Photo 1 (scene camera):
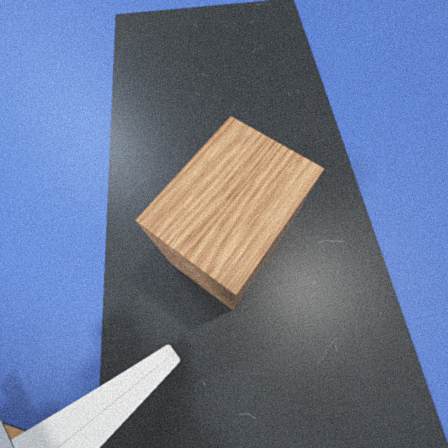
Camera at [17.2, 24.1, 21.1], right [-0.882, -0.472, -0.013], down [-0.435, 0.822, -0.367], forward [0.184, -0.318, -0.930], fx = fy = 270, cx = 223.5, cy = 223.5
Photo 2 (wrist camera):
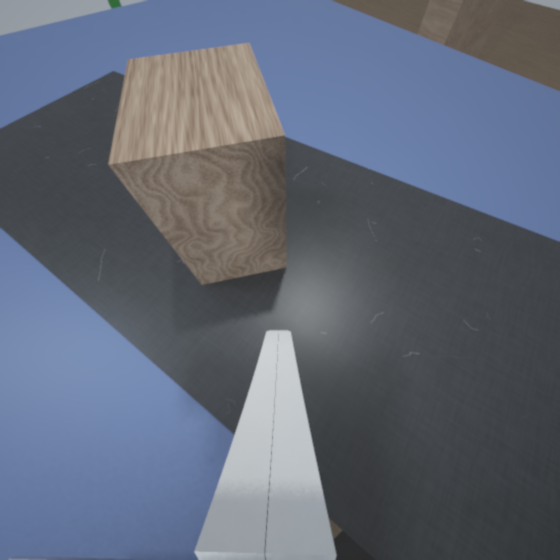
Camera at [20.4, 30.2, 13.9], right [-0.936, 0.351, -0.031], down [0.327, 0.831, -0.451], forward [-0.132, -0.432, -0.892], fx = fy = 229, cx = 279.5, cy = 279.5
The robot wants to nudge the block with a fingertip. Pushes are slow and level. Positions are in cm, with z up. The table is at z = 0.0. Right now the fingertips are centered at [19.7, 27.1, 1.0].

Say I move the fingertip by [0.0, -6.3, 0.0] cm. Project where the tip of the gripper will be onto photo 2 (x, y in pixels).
[247, 247]

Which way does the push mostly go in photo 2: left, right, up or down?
up

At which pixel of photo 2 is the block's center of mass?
[221, 182]

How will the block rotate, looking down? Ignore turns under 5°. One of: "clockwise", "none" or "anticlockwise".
none
